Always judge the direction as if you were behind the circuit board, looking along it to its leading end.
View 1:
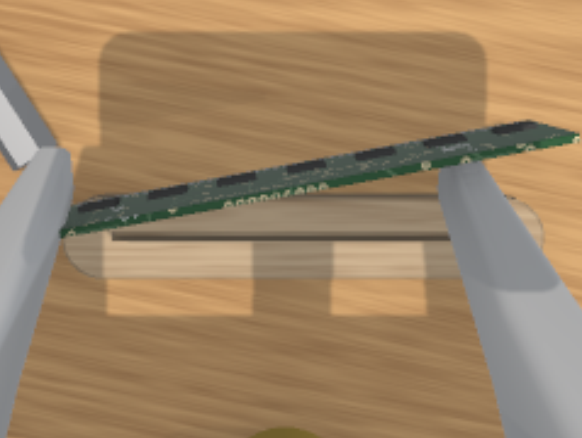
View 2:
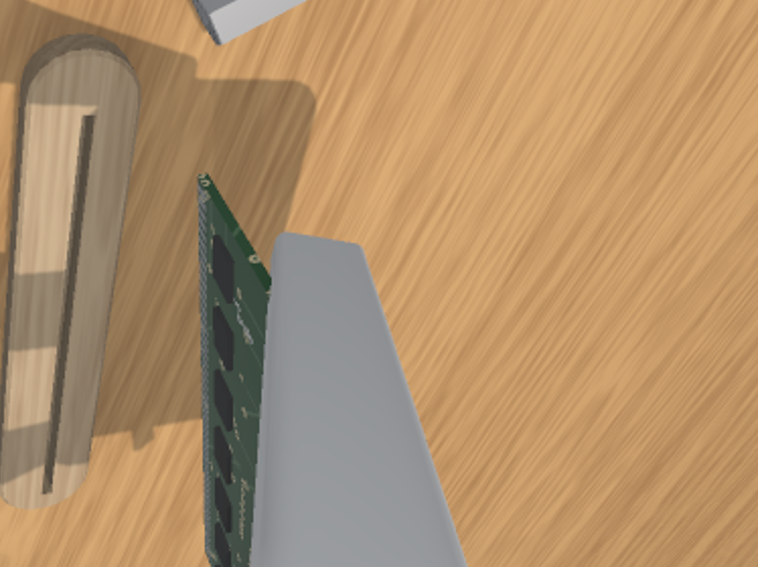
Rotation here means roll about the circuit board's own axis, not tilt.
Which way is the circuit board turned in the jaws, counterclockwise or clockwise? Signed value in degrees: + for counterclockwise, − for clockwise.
11
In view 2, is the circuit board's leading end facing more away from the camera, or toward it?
Away
